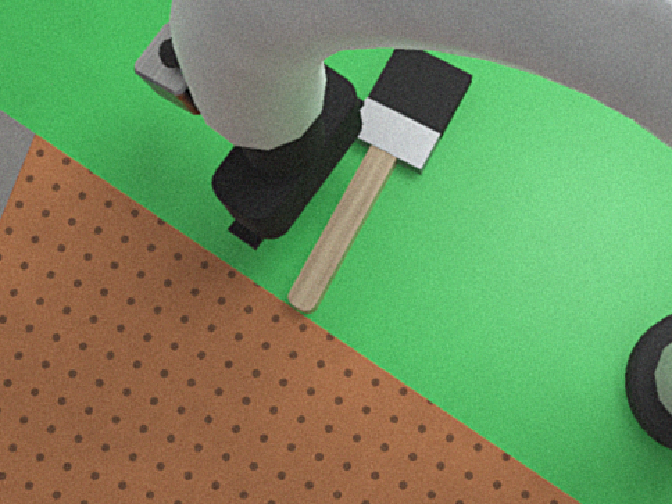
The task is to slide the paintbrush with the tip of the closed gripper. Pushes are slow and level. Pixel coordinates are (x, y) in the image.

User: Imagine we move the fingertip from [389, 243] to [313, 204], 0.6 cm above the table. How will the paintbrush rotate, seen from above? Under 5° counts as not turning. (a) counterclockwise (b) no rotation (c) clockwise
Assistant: c
